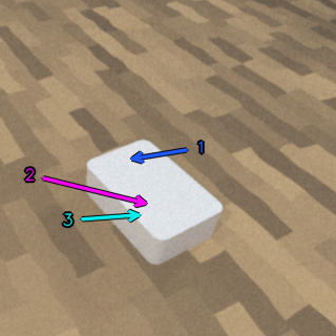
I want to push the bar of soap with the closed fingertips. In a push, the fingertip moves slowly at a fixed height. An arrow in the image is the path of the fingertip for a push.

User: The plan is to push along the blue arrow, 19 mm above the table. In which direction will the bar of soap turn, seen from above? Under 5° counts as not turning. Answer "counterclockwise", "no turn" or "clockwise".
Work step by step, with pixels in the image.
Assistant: The push goes from (186, 150) to (133, 158).
In the image, it goes mostly left.
The center of mass is at (149, 197). Projected to the push's height, it's at (150, 189).
The push's line passes above the center of mass.
Pushing left, above the center of mass, turns it counterclockwise.
Answer: counterclockwise
